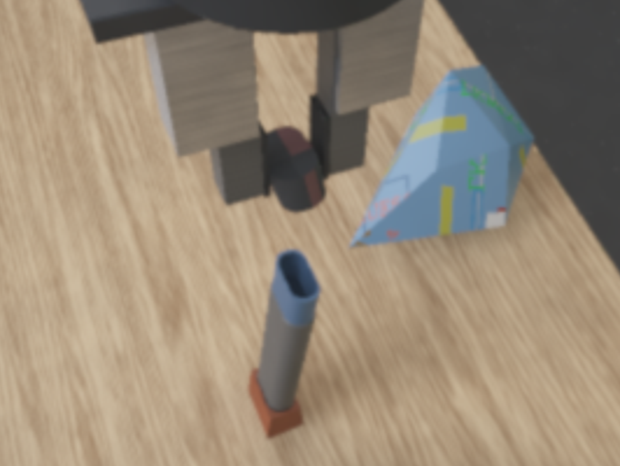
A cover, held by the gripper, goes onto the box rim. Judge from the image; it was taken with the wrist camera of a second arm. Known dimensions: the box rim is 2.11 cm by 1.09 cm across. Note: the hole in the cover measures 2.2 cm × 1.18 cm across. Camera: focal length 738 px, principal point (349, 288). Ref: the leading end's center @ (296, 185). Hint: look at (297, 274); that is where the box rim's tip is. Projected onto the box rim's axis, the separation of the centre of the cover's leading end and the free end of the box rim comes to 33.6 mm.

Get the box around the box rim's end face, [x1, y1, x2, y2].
[275, 249, 320, 301]

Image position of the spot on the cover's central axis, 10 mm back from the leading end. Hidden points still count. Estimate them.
(288, 160)

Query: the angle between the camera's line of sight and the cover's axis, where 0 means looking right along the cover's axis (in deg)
49°

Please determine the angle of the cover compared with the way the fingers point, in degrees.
13°

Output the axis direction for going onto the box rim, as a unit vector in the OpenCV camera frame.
[-0.16, 0.52, 0.84]

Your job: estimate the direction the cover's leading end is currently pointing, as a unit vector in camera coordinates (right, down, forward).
[0.17, 0.62, 0.77]

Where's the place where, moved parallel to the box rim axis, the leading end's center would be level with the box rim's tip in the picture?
(286, 248)

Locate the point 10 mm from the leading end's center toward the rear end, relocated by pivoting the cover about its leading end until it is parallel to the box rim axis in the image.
(300, 163)

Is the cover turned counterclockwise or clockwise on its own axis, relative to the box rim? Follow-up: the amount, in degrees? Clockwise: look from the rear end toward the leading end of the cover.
Clockwise, 1°

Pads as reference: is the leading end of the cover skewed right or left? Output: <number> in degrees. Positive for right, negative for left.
+10

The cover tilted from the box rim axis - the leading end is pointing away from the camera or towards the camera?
Towards

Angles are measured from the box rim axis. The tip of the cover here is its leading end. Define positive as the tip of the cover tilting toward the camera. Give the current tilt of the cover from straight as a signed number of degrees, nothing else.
5

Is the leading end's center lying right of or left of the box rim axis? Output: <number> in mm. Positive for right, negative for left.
-5.3

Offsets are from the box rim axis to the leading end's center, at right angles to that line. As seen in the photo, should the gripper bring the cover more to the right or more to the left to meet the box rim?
It should bring it more to the right.

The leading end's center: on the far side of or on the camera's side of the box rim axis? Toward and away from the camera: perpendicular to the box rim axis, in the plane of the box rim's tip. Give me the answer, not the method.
Far side

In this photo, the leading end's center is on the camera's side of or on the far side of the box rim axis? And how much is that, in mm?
Far side, 9.5 mm

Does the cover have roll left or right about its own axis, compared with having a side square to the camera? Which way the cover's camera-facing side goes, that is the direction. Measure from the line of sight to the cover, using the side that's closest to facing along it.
Right

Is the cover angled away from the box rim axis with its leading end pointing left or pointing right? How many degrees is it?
Right, 20°
